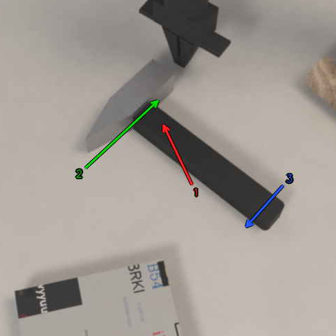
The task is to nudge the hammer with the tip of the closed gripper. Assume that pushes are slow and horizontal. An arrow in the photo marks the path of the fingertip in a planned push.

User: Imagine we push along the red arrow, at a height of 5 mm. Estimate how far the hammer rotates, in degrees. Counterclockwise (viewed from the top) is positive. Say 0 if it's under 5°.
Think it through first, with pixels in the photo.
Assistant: The push goes from [191, 184] to [163, 125].
In the photo, it goes mostly up.
The center of mass is at [139, 108]. Projected to the push's height, it's at [140, 113].
The push's line passes right of the center of mass.
Pushing up, right of the center of mass, turns it counterclockwise.
Answer: 32
